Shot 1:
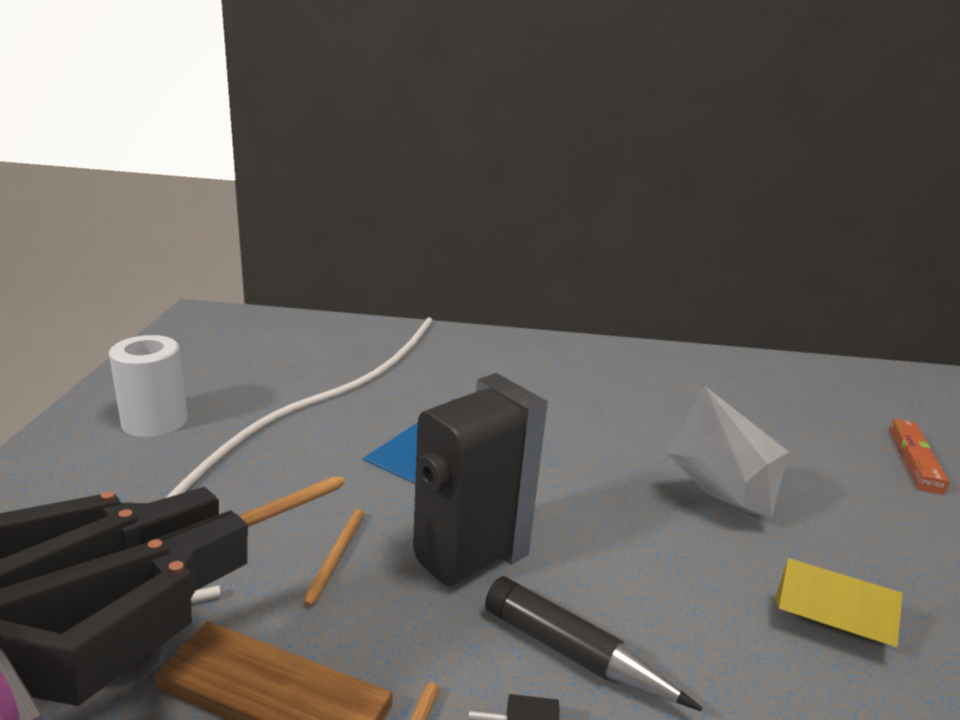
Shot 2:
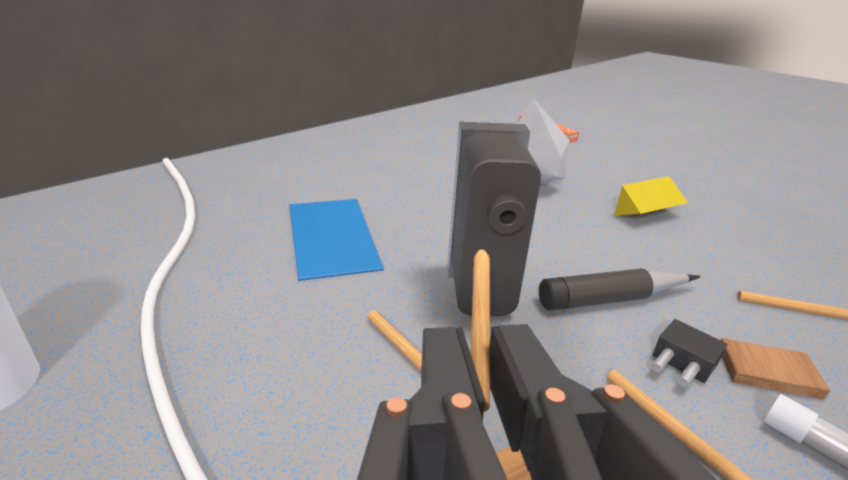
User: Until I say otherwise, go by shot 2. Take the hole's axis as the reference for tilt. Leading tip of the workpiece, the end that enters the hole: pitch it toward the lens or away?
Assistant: Away

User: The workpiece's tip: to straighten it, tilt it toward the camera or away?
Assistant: Away, by 3.4°.

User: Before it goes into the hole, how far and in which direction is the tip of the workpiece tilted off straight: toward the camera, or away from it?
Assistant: 3.4° toward the camera

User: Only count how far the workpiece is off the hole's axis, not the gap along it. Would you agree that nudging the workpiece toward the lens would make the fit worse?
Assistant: Yes

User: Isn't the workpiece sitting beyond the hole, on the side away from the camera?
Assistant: No

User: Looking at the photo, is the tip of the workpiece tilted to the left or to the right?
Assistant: To the right.

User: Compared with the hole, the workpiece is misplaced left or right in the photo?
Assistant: Left
